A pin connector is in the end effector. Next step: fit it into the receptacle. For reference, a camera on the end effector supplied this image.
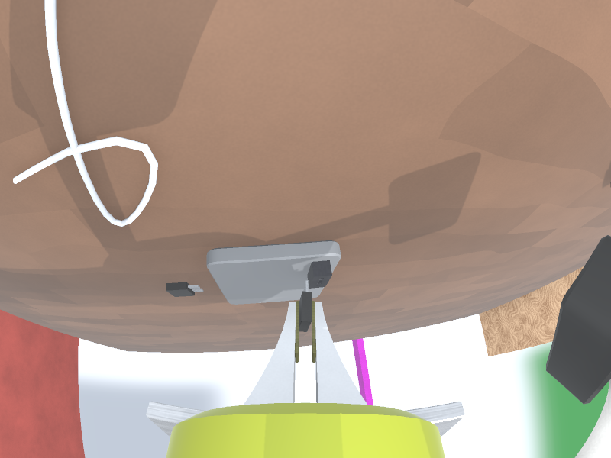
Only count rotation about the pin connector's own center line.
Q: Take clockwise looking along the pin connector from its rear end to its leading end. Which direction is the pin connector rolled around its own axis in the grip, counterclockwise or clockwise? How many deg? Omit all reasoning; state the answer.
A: clockwise, 7°

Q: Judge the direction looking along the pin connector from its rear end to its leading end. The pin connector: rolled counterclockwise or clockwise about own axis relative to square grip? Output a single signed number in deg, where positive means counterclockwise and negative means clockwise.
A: -7

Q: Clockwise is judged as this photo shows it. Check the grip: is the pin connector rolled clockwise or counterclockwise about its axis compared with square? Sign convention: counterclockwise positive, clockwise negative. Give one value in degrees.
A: -7
